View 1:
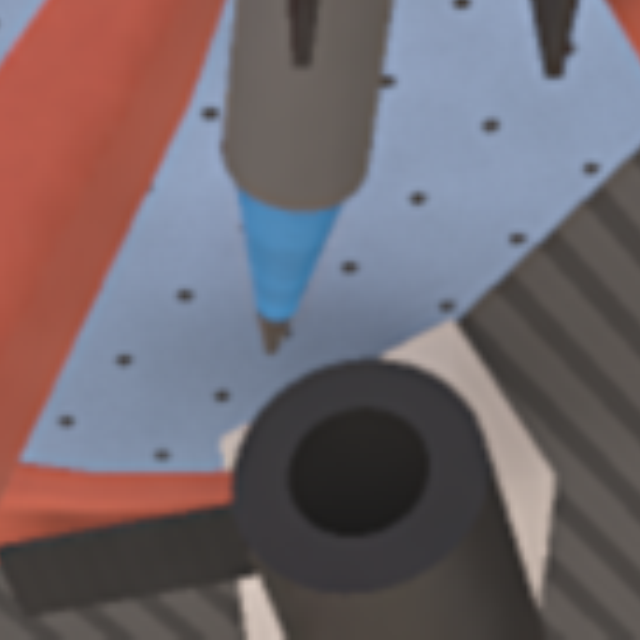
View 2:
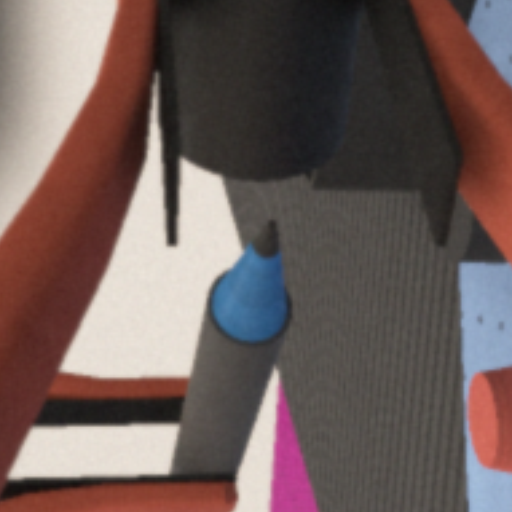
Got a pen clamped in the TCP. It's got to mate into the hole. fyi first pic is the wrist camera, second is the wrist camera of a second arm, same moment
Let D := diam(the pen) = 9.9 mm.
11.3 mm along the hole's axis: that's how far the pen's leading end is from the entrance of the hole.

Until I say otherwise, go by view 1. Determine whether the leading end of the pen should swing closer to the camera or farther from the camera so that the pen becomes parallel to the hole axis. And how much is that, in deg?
Closer, 5.5 deg

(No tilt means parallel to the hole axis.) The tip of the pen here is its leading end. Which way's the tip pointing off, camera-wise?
Away from the camera.

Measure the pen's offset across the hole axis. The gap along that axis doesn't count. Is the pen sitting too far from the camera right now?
Yes

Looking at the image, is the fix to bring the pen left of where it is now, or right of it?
The fix is to bring it right.

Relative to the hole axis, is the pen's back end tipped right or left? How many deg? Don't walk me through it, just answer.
Right, 17.5 deg

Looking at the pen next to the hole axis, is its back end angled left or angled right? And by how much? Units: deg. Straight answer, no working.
Right, 17.5 deg
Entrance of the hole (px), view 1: (358, 470)
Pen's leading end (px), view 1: (270, 349)
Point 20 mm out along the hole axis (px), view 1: (293, 288)
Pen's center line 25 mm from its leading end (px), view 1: (301, 99)
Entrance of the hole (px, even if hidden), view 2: (250, 116)
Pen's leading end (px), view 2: (272, 223)
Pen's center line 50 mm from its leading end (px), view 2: (223, 400)
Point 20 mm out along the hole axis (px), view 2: (239, 258)
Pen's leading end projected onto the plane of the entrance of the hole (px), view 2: (280, 139)
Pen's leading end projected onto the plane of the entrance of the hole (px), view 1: (307, 448)

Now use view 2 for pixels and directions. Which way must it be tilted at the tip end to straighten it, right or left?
left

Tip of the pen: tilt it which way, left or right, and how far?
4.5° to the left
